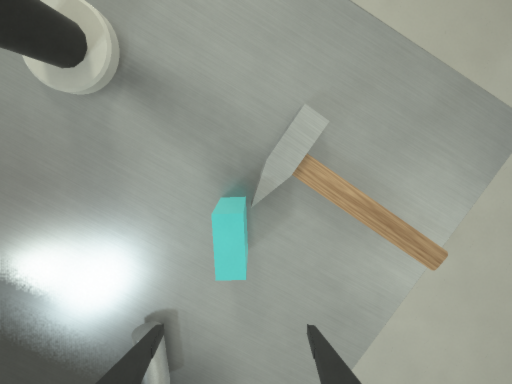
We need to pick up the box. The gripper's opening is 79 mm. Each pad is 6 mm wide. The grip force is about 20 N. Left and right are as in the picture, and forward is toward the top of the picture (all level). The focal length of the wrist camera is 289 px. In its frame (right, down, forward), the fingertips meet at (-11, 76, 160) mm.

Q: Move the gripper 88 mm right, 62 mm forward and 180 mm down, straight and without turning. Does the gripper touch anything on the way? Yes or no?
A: Yes
